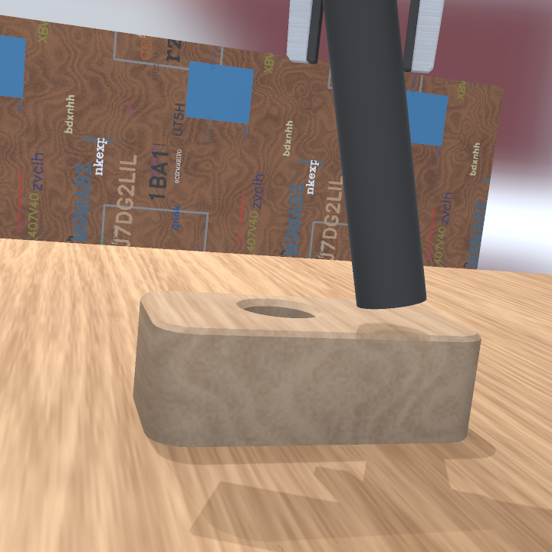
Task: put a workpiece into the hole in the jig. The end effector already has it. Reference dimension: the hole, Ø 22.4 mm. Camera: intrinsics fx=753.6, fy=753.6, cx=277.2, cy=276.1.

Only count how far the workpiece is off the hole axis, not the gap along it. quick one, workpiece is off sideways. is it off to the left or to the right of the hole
to the right
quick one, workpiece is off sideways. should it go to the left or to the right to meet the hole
to the left
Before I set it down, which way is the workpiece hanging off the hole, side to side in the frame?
Right
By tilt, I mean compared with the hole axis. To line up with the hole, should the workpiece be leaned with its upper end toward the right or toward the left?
Its upper end should be leaned toward the right.
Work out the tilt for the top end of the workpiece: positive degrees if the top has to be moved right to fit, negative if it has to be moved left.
+13°
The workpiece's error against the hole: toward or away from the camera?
Toward
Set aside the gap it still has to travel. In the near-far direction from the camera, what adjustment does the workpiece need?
Move it farther from the camera.
